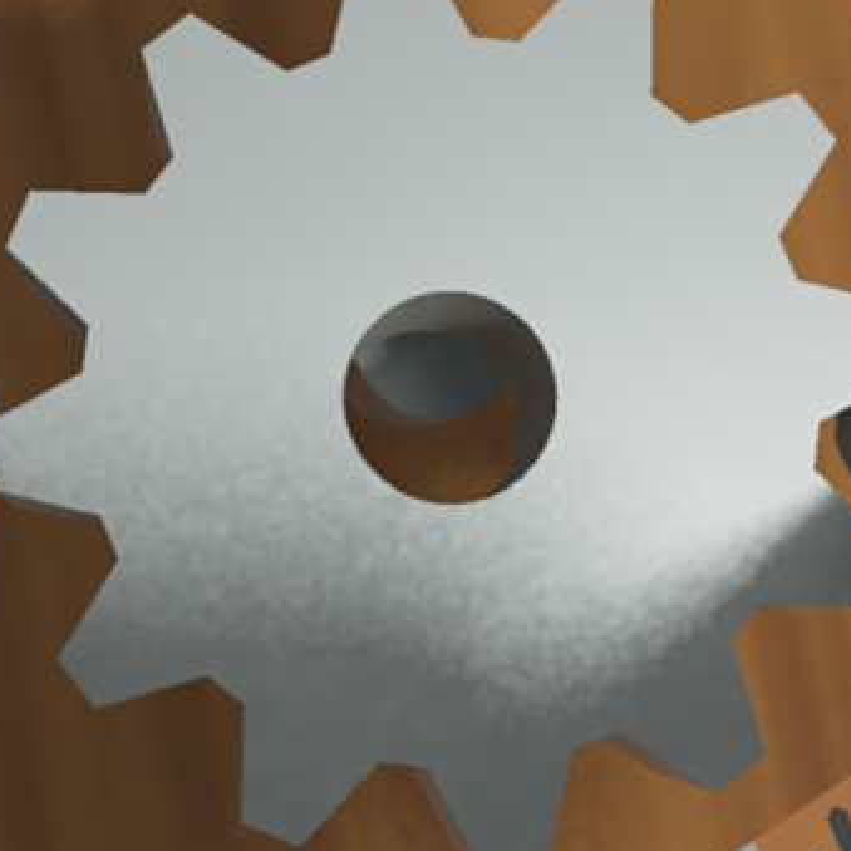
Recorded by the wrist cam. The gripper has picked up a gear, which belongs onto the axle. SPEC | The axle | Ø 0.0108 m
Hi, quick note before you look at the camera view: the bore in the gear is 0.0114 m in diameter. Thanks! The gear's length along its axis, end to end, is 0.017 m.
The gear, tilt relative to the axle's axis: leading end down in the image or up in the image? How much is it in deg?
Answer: 4 degrees down
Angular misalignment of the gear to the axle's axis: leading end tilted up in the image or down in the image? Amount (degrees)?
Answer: 4 degrees down
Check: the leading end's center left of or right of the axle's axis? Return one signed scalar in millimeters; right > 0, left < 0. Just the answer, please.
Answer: -1.7
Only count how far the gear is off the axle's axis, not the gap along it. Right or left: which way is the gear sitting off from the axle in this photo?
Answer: left
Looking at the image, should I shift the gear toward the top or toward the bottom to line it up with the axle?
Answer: Shift it toward the top of the image.
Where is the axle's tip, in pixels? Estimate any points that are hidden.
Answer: (437, 334)
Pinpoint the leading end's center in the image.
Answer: (423, 425)
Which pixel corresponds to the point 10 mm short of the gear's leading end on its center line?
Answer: (438, 409)
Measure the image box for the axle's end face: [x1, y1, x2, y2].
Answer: [353, 250, 522, 419]
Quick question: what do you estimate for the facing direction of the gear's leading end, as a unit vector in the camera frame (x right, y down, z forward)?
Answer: [0.00, 0.09, 1.00]
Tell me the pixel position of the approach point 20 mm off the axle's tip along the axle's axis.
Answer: (471, 314)
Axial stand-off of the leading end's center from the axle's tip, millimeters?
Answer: Hard to tell from nearly end-on: roughly 0 to 17 mm. A look from the side would help.
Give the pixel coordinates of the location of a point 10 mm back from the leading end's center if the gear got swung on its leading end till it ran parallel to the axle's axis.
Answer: (439, 421)
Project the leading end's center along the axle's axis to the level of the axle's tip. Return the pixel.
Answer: (410, 428)
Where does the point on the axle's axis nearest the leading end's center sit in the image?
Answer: (452, 325)
